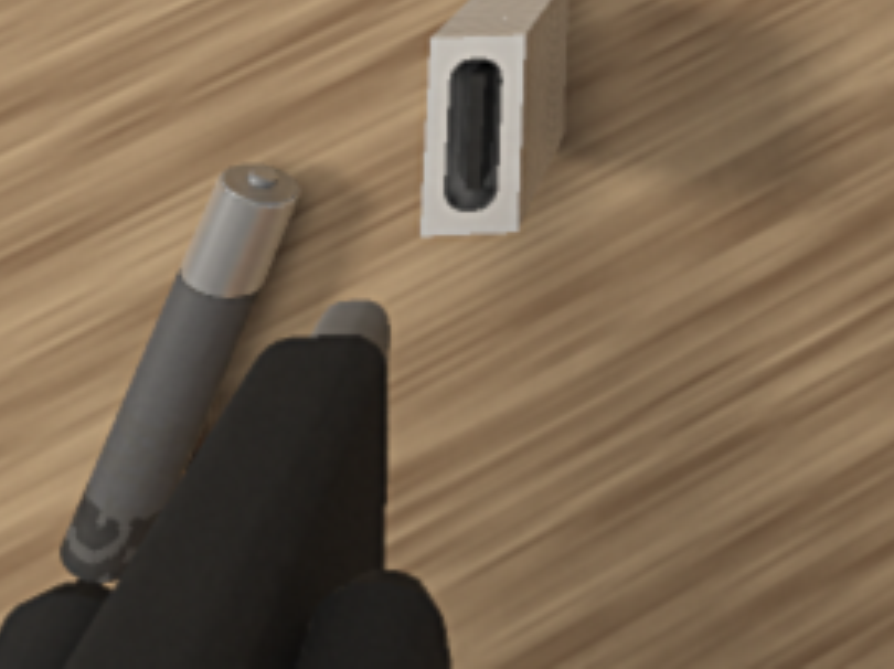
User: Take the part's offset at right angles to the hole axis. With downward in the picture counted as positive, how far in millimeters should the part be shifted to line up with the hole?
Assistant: -3.3 mm

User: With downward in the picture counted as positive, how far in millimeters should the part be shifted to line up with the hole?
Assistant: -3.3 mm

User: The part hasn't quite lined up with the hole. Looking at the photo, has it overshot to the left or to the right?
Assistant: It has overshot to the right.

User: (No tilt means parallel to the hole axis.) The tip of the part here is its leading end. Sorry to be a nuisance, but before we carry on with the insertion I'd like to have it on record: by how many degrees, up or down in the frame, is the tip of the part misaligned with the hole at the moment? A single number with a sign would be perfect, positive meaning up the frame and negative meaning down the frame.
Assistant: +8°

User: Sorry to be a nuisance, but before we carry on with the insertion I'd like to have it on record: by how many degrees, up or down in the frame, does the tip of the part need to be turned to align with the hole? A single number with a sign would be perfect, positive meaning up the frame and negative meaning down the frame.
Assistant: -8°
